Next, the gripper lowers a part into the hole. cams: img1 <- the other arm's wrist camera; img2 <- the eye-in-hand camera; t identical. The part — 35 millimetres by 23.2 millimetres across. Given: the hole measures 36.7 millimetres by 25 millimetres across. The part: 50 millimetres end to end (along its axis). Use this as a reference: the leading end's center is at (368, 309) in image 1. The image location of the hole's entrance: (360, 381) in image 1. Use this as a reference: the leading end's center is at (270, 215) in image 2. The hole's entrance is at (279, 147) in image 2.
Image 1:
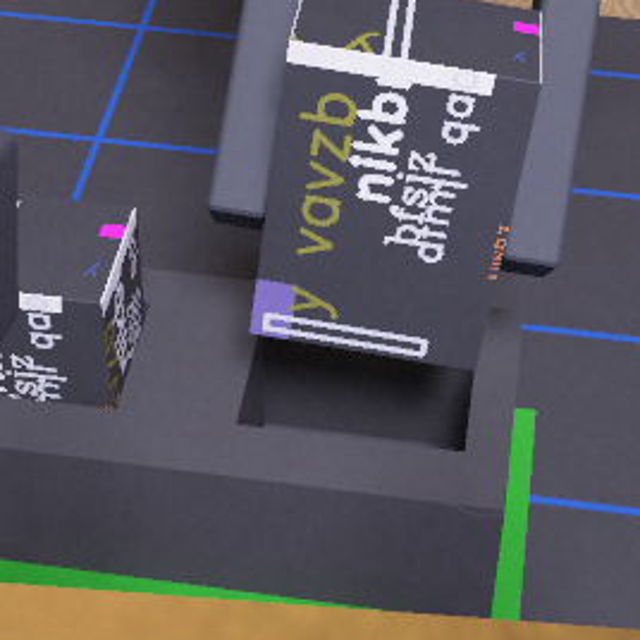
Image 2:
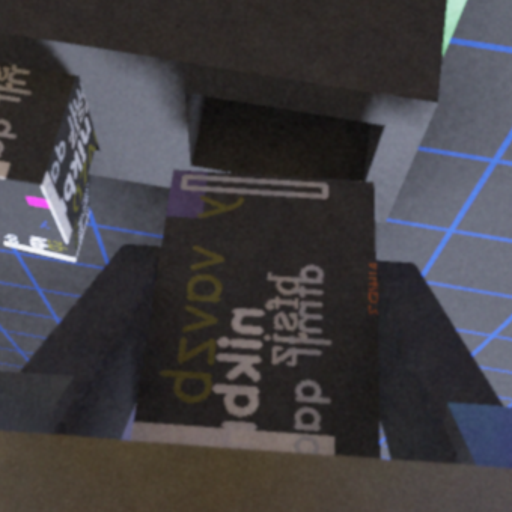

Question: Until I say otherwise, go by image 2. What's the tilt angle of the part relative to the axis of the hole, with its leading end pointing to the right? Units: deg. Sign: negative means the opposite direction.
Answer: -5

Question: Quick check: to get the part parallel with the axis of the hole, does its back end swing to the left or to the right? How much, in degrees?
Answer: Left, 5°

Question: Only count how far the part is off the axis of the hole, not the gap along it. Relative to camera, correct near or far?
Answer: Far

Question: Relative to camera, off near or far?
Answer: Near

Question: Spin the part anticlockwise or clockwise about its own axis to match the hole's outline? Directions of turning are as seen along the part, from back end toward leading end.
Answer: Clockwise

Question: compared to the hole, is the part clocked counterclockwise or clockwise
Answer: counterclockwise

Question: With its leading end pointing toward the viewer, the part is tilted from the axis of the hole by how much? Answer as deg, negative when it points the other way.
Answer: -10

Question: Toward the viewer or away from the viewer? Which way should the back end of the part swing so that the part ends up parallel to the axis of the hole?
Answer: Away

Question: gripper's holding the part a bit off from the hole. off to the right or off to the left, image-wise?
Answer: to the right

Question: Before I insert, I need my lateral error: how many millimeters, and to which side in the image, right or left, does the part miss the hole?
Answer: 1 mm, right
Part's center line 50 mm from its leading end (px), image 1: (419, 26)
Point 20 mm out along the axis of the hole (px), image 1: (363, 293)
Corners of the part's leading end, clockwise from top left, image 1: (268, 251), (479, 286), (475, 372), (249, 334)
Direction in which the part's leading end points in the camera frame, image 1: [-0.13, 0.82, 0.56]
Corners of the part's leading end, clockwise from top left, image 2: (173, 168), (374, 181), (355, 256), (181, 245)
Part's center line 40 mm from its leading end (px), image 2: (257, 415)
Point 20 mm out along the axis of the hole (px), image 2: (262, 237)
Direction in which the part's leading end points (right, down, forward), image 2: [0.07, -0.86, 0.51]
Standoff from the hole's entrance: 16 mm
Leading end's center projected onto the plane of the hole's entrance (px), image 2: (283, 145)
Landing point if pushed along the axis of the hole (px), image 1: (365, 377)
